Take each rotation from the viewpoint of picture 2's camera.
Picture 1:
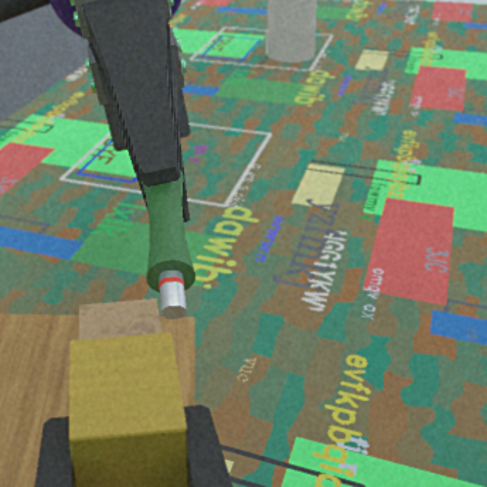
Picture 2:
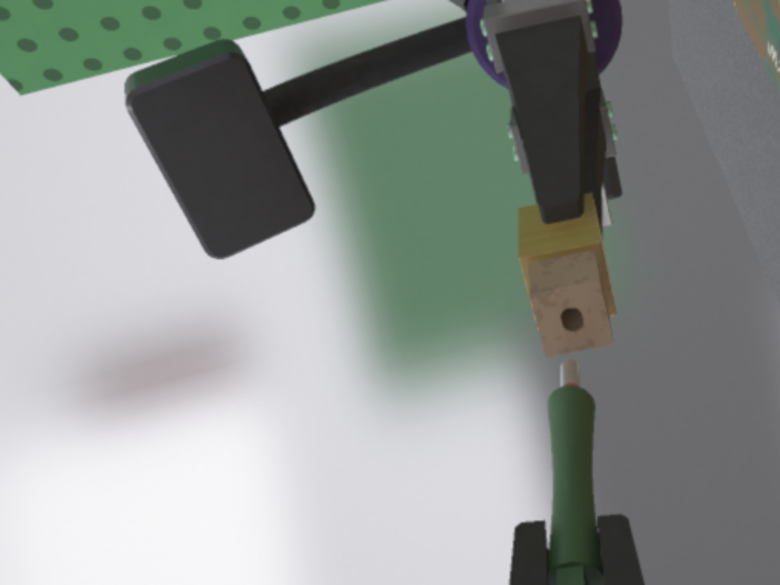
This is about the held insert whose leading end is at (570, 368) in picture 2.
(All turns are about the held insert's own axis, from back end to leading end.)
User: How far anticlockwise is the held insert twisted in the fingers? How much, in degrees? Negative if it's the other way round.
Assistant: +7.7
